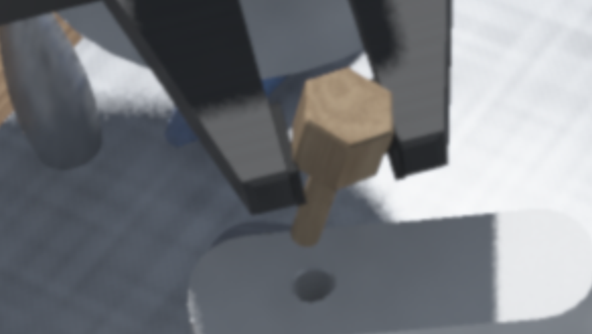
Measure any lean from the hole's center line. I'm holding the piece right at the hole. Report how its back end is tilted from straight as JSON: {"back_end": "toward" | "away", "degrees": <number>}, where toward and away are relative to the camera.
{"back_end": "toward", "degrees": 10}

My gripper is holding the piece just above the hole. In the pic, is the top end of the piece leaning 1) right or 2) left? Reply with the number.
1

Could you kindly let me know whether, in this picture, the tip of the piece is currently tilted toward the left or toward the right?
The tip is tilted toward the left.

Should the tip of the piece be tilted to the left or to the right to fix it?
The tip should be tilted to the right.
